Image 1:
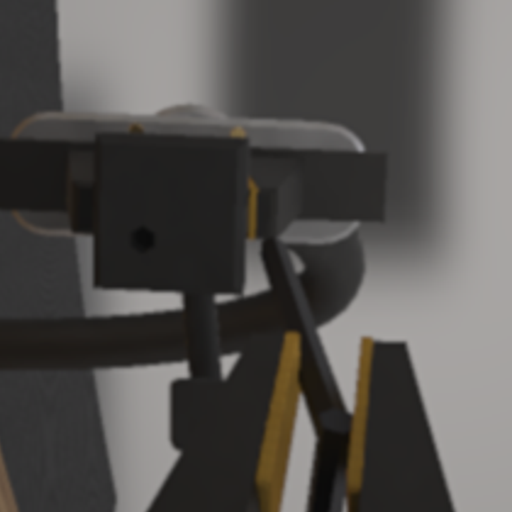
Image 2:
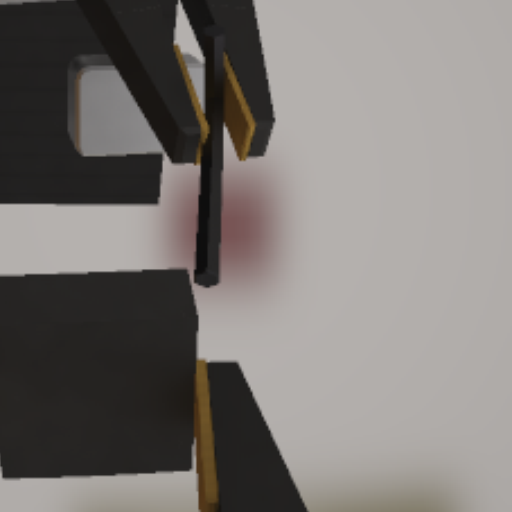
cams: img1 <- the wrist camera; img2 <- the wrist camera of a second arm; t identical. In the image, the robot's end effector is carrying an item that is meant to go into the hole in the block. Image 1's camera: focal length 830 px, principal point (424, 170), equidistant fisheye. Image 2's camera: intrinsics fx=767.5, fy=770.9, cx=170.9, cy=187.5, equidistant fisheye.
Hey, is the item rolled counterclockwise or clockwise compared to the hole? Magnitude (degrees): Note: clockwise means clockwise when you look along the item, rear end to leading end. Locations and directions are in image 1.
clockwise, 3.1 degrees
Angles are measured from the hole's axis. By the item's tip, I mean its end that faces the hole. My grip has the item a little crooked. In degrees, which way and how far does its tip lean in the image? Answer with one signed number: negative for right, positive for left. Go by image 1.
8.4°
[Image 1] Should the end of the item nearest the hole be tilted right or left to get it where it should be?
right
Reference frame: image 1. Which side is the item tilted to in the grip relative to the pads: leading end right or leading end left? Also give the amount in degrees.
left, 17.6 degrees
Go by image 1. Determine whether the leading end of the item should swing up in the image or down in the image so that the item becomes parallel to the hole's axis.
down
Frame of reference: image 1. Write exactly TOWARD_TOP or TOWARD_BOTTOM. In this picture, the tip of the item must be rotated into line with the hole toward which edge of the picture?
TOWARD_BOTTOM
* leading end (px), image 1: (272, 247)
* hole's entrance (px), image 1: (142, 239)
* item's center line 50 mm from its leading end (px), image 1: (323, 401)
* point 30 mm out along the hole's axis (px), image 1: (116, 265)
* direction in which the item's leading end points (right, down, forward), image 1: [-0.31, -0.37, 0.88]
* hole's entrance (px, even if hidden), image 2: (59, 323)
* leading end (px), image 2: (206, 280)
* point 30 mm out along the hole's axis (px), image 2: (62, 238)
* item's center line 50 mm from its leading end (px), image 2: (213, 120)
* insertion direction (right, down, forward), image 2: [0.10, 0.44, -0.89]
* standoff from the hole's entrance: 14.7 mm
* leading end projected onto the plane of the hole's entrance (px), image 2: (218, 324)
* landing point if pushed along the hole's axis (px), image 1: (273, 236)
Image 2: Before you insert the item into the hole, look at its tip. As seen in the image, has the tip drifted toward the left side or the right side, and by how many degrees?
The left side, 10.7 degrees
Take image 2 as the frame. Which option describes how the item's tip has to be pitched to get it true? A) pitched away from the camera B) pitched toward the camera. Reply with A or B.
B
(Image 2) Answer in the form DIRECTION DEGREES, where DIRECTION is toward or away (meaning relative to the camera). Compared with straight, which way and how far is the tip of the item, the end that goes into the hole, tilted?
away 16.9
